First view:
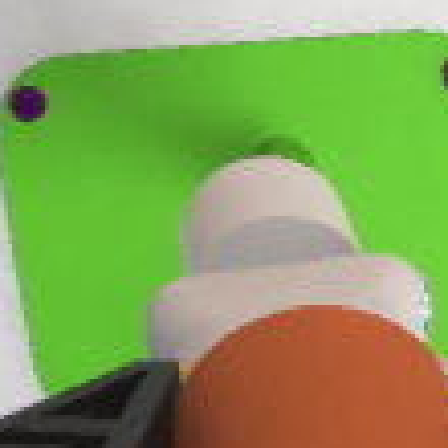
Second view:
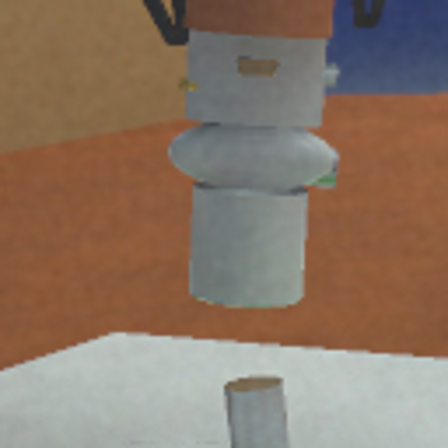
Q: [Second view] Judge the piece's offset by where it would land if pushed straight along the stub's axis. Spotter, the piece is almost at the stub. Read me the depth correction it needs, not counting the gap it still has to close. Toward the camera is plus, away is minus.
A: +5.7 mm

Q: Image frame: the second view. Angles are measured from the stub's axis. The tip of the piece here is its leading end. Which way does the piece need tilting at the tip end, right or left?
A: Right
